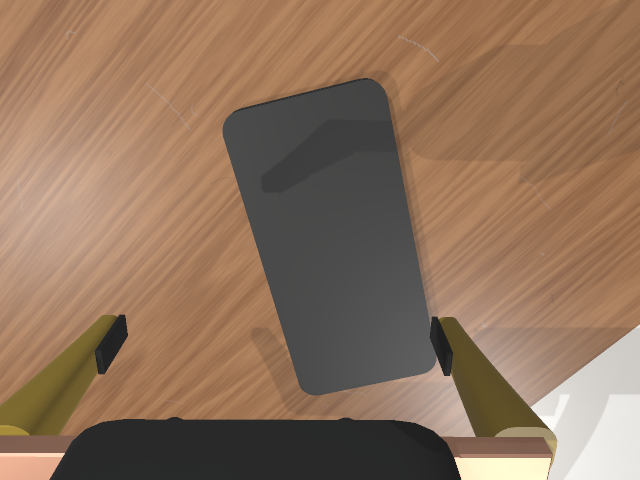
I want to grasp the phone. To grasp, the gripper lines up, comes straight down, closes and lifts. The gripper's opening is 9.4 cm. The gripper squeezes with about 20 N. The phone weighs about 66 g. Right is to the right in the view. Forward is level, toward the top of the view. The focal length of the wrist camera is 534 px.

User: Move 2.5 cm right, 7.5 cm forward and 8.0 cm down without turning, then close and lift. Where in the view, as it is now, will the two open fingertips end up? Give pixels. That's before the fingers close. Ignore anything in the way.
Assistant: (230, 56) and (465, 59)

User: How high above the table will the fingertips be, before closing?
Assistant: 0.2 cm

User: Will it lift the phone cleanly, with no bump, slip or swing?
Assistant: No.

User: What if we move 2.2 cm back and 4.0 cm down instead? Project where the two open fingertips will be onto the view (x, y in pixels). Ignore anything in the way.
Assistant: (167, 323) and (405, 324)

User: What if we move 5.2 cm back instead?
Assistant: (147, 456) and (419, 457)

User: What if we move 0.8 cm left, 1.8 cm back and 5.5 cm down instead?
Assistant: (156, 296) and (381, 297)

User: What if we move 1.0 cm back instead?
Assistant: (131, 352) and (428, 353)
